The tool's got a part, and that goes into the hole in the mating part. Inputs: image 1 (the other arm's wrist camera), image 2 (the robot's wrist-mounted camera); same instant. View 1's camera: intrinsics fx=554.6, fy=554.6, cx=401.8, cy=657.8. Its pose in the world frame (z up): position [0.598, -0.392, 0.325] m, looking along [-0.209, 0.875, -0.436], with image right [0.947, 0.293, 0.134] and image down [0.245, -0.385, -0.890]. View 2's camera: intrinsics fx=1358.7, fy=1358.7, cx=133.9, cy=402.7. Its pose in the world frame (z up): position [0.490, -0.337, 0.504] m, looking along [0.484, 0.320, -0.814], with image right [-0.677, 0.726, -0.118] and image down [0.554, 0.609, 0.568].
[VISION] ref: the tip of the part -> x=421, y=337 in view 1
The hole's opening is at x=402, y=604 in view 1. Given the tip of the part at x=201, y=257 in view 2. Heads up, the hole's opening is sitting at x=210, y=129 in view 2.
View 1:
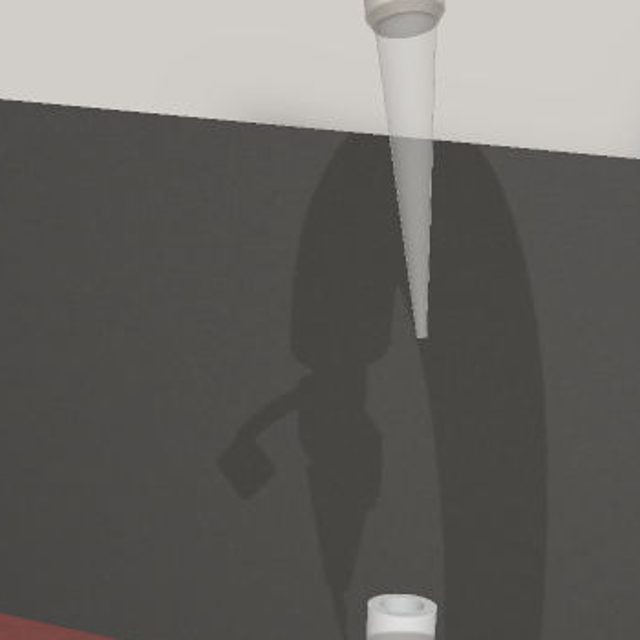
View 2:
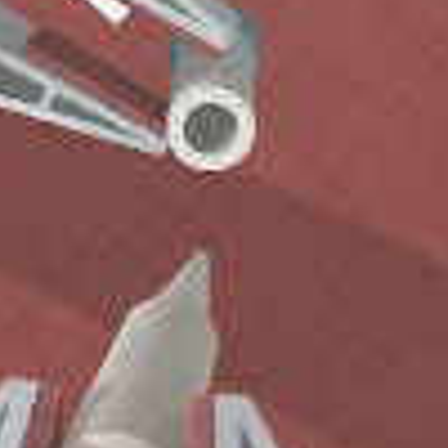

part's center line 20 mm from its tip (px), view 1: x=414, y=195
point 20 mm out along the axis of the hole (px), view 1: x=408, y=512
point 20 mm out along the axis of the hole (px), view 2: x=208, y=172
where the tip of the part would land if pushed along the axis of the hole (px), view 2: x=207, y=130
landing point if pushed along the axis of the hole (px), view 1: x=404, y=605

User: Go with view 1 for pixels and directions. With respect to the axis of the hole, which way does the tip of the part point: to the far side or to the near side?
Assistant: far side

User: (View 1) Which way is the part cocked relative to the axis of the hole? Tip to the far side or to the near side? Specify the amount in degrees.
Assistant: 9° to the far side

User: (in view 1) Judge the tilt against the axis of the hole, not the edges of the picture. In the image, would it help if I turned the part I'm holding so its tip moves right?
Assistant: No

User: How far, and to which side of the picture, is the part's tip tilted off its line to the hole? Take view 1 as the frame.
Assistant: 8° to the right

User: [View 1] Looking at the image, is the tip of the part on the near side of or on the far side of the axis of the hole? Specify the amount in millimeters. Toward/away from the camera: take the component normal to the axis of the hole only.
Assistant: 0 mm

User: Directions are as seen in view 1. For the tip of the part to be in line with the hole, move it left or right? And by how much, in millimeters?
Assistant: 0 mm

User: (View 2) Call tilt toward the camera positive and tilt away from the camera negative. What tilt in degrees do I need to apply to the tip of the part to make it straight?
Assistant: +11°

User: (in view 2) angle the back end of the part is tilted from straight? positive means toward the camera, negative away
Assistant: +11°
